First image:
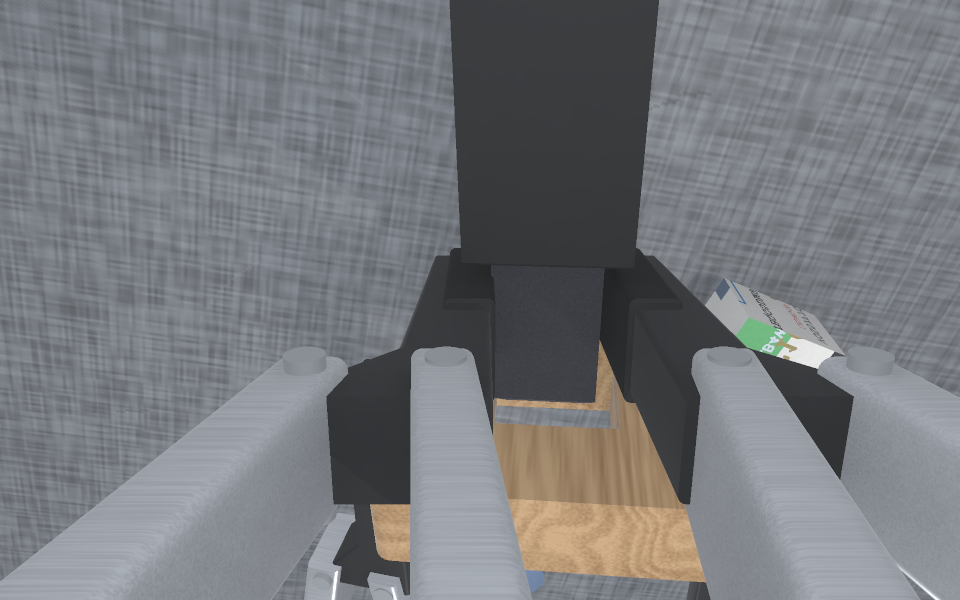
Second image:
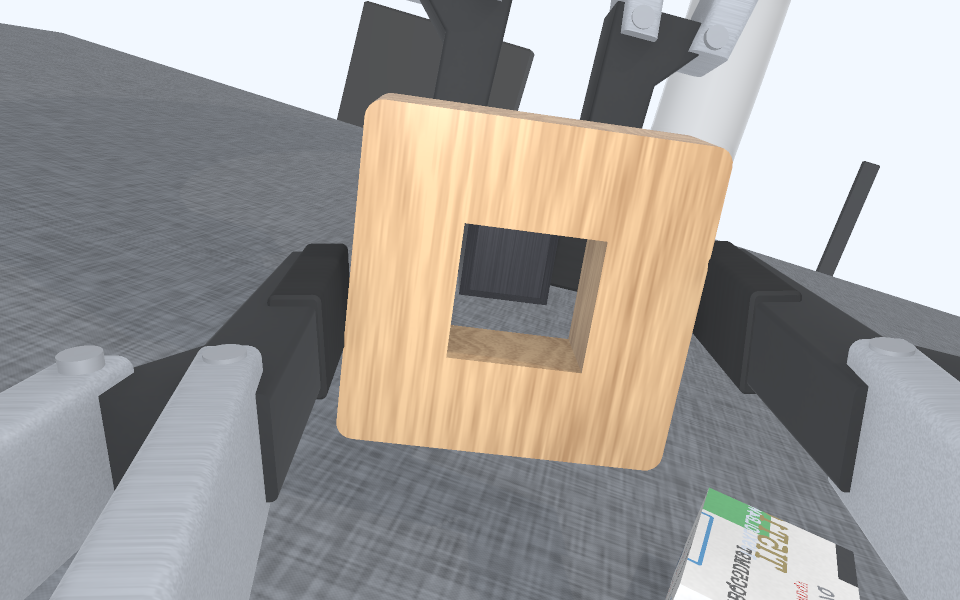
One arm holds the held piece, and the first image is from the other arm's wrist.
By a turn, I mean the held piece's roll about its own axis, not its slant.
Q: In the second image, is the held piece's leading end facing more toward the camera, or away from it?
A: Away
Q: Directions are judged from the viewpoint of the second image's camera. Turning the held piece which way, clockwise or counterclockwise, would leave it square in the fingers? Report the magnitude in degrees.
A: 8° counterclockwise
